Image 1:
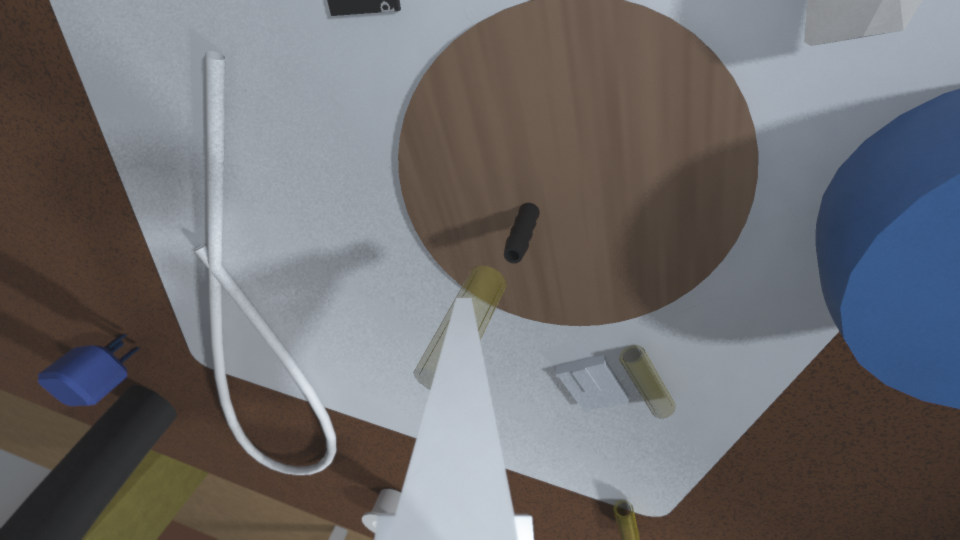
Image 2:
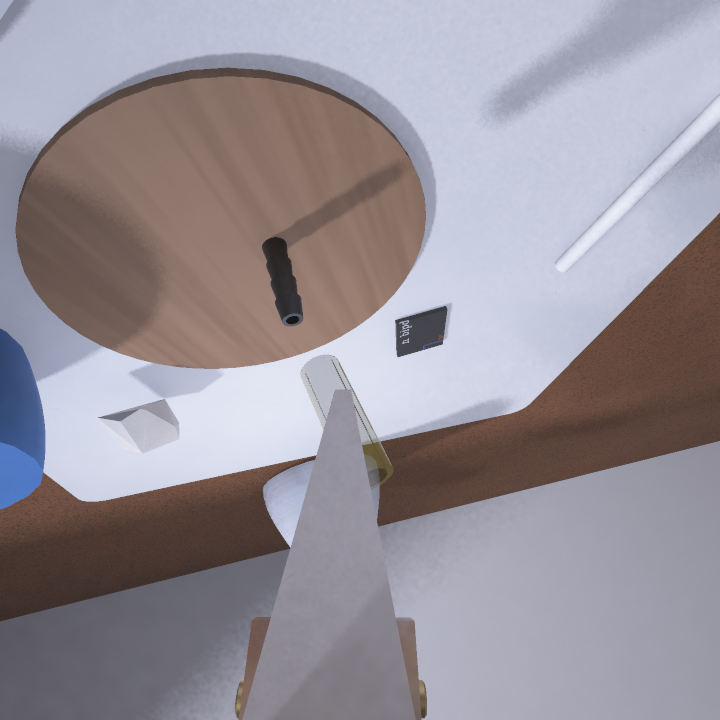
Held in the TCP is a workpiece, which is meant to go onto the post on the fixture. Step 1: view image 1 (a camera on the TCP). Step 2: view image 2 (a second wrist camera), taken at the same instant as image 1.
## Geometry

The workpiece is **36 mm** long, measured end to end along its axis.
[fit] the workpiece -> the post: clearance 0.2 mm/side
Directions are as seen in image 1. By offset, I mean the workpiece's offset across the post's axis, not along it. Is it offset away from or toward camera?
Toward

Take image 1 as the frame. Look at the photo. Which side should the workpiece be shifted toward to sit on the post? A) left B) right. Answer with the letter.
B

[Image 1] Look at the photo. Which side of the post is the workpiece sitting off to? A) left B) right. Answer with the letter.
A

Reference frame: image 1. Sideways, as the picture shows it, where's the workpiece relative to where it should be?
Too far left

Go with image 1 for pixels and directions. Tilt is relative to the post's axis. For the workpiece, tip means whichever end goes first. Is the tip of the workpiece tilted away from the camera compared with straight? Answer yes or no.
no

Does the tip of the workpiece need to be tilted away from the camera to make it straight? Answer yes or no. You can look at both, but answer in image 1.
yes

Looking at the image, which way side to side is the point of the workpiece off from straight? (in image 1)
Right
